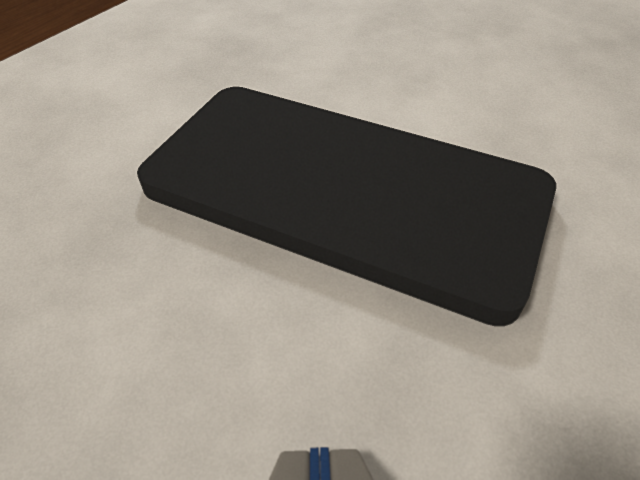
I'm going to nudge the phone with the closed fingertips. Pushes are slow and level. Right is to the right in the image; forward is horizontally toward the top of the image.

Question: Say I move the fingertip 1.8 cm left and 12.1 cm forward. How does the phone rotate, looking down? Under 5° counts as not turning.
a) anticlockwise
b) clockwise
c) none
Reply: b

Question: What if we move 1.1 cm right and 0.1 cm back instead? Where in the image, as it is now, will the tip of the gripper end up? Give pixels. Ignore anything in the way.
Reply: [366, 473]

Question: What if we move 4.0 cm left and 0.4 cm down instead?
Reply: [156, 472]
